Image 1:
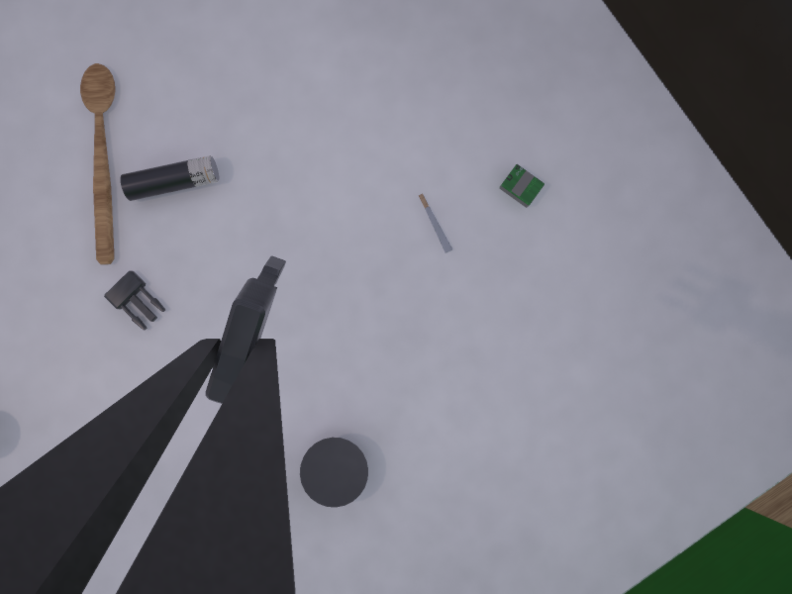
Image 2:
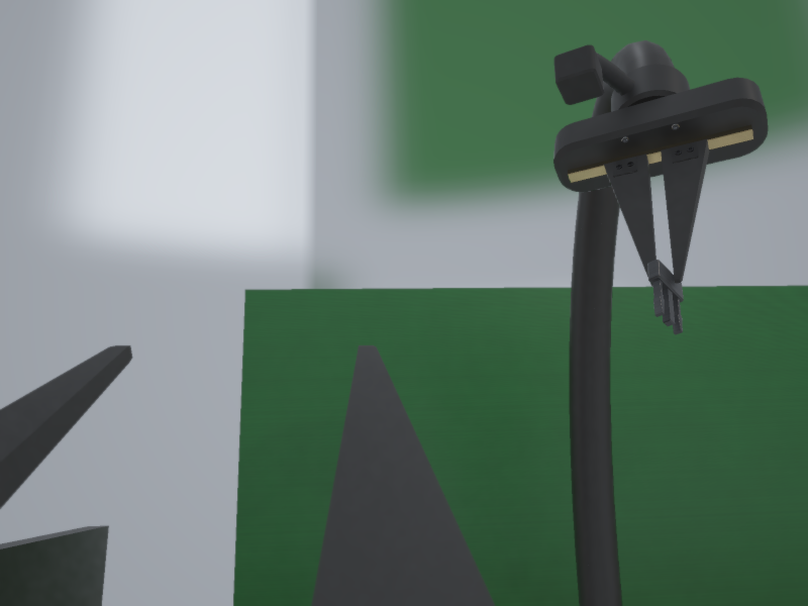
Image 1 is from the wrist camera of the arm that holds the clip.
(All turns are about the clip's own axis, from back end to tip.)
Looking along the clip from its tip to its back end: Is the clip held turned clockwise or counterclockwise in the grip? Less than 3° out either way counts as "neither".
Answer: Counterclockwise
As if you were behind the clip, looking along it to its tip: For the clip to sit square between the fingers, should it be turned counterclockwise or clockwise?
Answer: Counterclockwise
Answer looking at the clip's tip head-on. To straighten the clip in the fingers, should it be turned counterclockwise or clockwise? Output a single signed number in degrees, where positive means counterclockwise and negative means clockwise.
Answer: -21
